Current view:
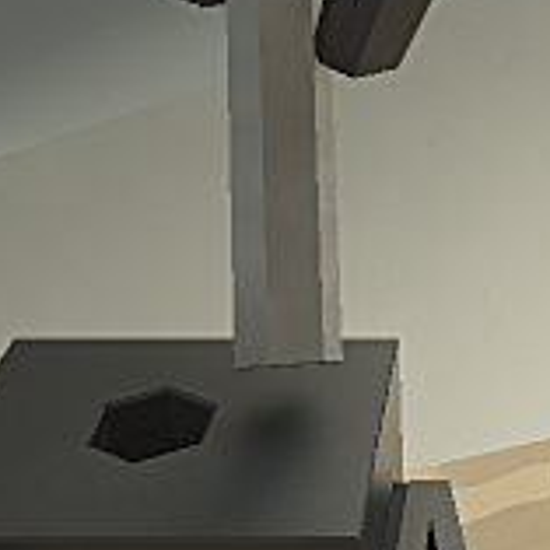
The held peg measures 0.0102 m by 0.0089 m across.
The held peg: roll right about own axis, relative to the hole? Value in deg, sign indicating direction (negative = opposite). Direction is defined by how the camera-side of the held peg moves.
-10
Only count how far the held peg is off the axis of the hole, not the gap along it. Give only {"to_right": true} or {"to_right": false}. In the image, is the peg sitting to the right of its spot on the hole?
{"to_right": true}
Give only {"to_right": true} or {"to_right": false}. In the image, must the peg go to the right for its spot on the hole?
{"to_right": false}
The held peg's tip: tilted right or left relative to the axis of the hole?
left
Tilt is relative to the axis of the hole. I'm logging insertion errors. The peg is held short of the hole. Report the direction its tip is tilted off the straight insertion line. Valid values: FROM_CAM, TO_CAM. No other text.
TO_CAM
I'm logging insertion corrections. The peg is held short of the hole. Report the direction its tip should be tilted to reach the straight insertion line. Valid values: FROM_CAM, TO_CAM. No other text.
FROM_CAM
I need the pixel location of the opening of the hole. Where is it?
(151, 423)
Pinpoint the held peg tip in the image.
(289, 366)
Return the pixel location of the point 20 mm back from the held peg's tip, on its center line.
(282, 155)
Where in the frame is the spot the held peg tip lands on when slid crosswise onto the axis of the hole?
(148, 383)
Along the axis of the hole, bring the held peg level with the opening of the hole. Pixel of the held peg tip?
(291, 404)
